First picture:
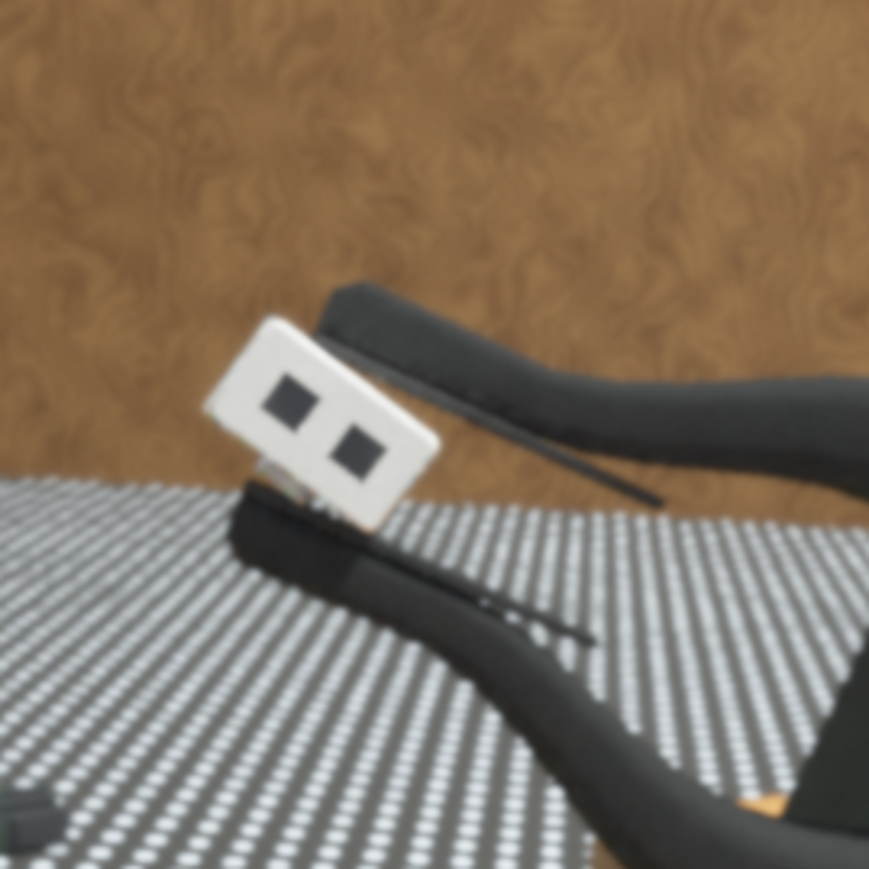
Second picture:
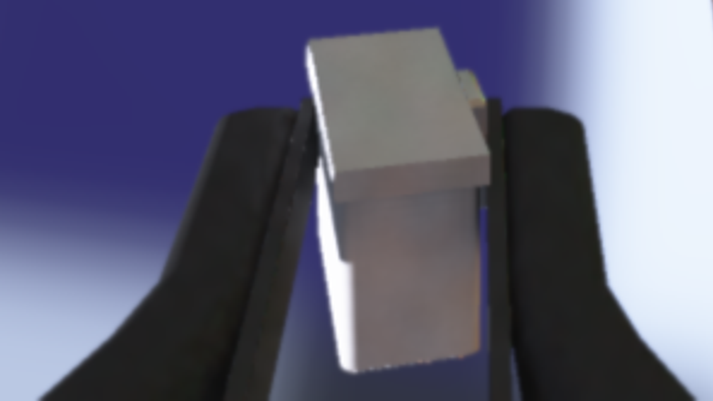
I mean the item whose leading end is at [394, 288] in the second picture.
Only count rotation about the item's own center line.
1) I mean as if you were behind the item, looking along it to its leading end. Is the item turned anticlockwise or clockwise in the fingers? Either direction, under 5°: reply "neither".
Anticlockwise
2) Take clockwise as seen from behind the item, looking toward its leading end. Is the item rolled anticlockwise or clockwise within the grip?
Anticlockwise
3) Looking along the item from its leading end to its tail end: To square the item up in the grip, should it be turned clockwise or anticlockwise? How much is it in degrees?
Anticlockwise, 12°
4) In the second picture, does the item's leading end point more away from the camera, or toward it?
Away
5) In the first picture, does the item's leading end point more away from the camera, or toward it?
Toward
